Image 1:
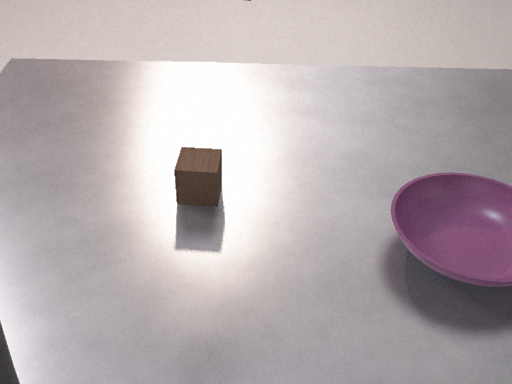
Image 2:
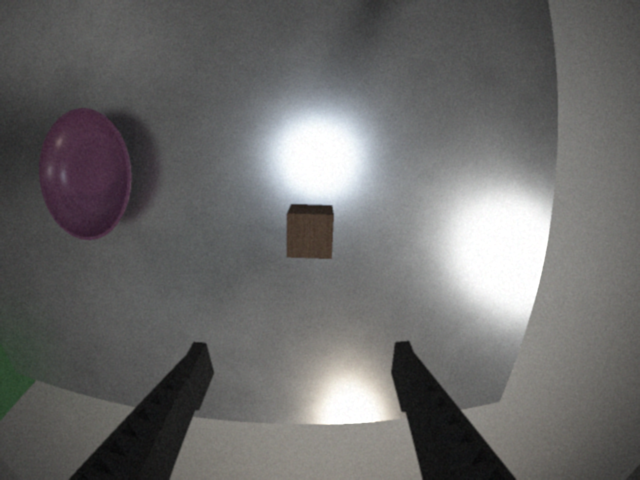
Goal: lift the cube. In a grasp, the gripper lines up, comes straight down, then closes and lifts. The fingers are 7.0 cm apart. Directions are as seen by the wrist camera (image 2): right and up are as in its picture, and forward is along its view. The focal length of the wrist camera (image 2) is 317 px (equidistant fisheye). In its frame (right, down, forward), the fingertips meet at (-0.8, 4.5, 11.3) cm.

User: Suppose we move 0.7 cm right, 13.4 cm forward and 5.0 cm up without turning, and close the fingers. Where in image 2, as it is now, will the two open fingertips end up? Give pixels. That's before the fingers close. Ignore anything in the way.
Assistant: (275, 235) and (364, 233)

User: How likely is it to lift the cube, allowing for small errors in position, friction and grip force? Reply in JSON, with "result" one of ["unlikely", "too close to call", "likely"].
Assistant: {"result": "likely"}
